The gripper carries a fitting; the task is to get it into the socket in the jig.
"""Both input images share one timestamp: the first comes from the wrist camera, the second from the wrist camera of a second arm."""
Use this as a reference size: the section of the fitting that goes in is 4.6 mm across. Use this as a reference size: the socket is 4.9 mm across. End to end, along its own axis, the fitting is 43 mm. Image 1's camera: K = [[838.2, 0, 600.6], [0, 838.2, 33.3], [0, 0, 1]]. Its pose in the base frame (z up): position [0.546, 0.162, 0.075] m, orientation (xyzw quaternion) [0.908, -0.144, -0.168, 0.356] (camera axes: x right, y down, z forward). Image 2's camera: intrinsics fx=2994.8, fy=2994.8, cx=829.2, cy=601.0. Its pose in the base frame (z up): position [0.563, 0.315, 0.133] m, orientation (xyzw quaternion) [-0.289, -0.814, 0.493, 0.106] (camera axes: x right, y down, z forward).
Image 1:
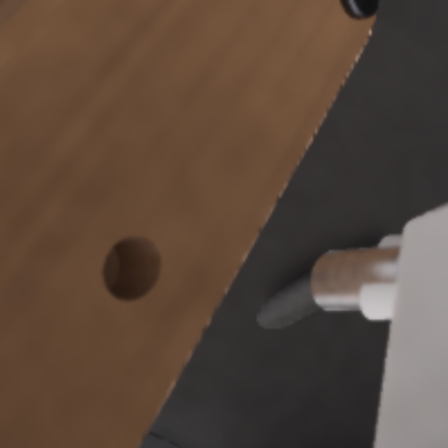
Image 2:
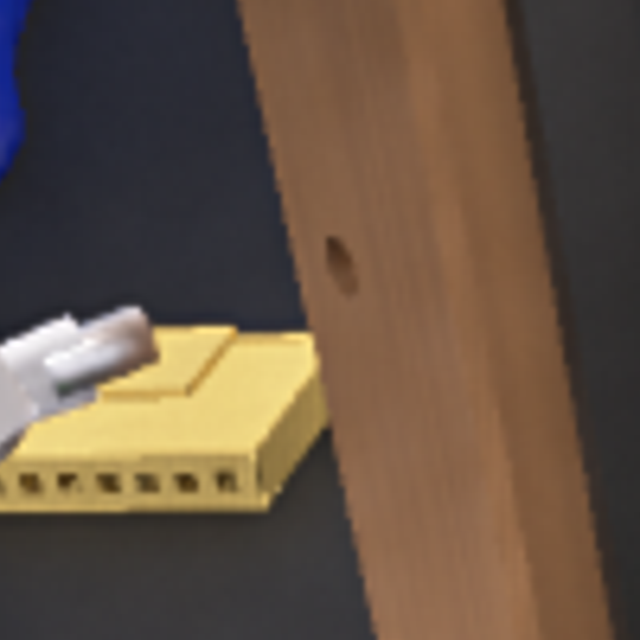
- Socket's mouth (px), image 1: (132, 268)
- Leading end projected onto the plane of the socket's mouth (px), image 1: (211, 284)
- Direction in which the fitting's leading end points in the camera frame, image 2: [0.81, -0.40, 0.44]
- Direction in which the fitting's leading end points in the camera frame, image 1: [-0.91, 0.17, 0.38]

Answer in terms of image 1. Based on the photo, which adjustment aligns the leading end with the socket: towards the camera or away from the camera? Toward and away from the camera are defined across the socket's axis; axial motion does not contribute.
Towards

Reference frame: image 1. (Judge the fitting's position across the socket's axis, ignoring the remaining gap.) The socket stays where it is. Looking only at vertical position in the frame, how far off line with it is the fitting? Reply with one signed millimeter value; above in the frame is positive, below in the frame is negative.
-1.5 mm

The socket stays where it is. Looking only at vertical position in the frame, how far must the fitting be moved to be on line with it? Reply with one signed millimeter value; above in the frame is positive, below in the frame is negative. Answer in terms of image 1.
+1.5 mm
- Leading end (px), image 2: (144, 334)
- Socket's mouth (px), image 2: (342, 268)

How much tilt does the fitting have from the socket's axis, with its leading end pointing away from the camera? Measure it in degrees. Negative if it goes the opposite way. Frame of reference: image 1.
-1.4
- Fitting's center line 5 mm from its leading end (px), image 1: (381, 276)
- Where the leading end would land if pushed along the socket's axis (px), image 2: (305, 276)
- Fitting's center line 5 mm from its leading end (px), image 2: (82, 359)
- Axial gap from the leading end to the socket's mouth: 0.0133 m
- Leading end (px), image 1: (330, 280)

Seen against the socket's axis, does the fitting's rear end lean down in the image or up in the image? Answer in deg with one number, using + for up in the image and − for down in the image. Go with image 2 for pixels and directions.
-2.2

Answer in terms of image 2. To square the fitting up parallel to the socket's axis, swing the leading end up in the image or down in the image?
Down
